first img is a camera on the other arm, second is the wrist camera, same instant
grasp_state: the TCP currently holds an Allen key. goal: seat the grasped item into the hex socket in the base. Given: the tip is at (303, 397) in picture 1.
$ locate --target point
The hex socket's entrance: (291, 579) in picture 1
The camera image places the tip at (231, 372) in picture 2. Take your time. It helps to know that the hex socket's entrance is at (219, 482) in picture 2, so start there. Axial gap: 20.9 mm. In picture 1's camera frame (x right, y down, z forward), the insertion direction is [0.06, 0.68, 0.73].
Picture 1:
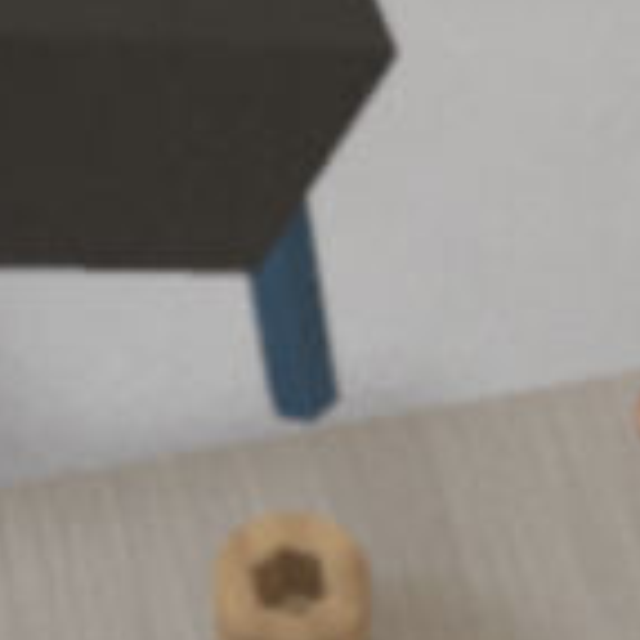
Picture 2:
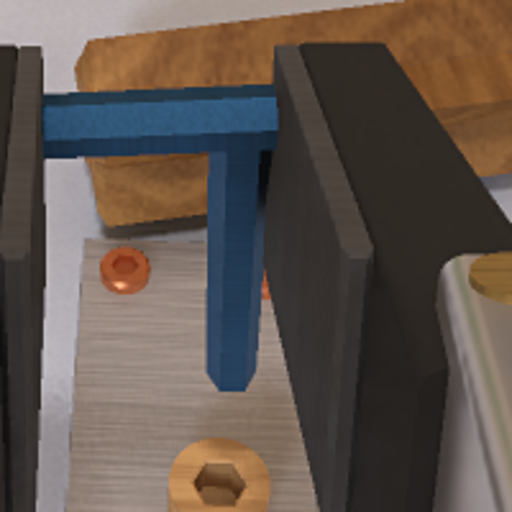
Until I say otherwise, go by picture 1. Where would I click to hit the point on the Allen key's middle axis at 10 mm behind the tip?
(287, 300)
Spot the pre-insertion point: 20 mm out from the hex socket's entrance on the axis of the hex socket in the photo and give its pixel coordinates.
(289, 408)
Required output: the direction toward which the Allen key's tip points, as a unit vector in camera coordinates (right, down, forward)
[0.15, 0.69, 0.71]
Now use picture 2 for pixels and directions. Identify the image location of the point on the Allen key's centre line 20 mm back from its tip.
(235, 268)
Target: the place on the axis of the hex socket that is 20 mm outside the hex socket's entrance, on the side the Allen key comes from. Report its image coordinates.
(230, 386)
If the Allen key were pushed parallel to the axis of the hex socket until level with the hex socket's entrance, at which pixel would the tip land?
(219, 475)
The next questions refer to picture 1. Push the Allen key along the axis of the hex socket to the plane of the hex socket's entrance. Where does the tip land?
(304, 576)
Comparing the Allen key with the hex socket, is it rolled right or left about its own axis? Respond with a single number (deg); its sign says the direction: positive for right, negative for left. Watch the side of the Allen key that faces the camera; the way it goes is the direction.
3
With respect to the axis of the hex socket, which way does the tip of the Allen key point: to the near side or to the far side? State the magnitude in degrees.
near side, 1 degree
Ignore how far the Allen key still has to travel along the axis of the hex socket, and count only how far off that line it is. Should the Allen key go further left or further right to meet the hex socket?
left
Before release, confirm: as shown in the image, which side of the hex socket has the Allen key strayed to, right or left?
Right
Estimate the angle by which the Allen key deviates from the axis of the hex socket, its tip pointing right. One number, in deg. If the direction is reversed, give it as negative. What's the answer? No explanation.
6
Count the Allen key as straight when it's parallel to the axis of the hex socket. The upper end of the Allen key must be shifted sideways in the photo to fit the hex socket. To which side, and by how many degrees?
Right, 6°
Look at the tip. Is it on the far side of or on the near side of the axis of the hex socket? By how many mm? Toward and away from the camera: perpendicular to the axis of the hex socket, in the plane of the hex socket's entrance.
far side, 0.2 mm
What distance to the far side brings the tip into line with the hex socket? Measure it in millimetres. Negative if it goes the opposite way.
-0.2
